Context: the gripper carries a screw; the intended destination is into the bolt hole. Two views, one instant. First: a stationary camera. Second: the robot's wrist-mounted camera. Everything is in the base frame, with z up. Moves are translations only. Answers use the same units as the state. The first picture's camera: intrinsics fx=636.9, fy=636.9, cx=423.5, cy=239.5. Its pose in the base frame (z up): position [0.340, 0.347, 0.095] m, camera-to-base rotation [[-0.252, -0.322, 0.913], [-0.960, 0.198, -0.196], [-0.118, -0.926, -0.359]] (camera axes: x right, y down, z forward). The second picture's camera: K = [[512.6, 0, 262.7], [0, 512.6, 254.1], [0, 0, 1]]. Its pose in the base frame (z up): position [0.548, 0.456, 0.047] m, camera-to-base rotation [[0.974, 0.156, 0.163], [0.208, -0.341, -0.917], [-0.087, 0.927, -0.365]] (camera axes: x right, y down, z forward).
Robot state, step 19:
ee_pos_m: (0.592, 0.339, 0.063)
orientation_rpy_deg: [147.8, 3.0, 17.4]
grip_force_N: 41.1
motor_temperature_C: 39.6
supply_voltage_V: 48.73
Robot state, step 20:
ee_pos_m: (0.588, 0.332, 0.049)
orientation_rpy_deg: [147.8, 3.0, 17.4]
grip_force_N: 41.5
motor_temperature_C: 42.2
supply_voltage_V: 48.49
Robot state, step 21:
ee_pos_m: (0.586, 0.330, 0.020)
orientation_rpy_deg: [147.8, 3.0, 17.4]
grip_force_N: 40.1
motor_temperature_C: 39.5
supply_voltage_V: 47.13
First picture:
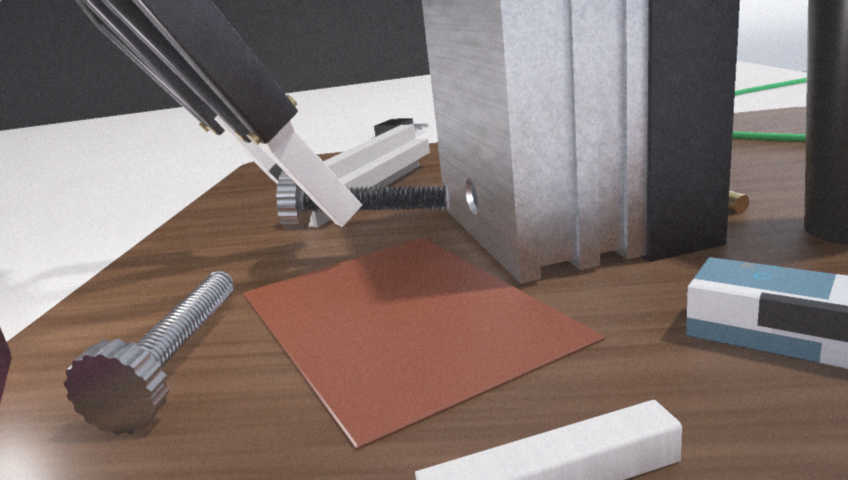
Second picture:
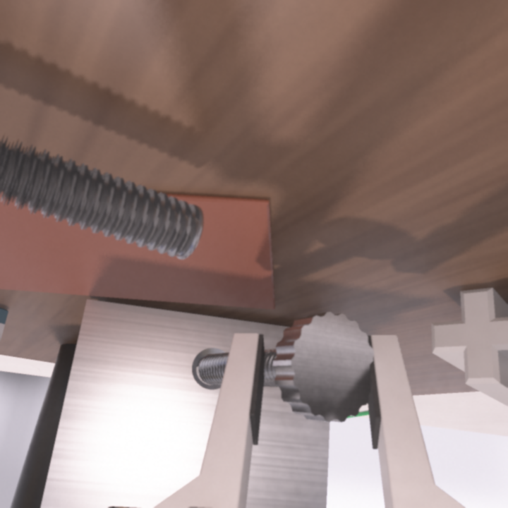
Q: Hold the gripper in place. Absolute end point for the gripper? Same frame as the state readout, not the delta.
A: (0.586, 0.330, 0.020)
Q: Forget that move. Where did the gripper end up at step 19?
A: (0.592, 0.339, 0.063)
